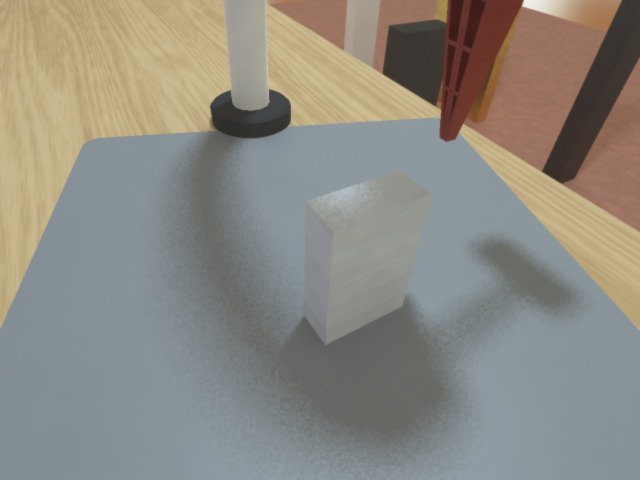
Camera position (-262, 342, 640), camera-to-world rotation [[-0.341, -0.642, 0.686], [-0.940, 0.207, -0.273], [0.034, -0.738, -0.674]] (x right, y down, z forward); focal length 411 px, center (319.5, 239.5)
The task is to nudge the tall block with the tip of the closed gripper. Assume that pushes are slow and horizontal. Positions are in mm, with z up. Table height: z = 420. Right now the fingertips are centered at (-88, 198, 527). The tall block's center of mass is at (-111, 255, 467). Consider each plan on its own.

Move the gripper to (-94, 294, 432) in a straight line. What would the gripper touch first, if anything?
The tall block

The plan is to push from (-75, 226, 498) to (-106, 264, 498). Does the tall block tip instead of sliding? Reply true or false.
true

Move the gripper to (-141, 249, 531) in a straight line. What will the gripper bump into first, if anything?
Nothing

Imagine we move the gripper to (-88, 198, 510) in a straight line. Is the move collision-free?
Yes.
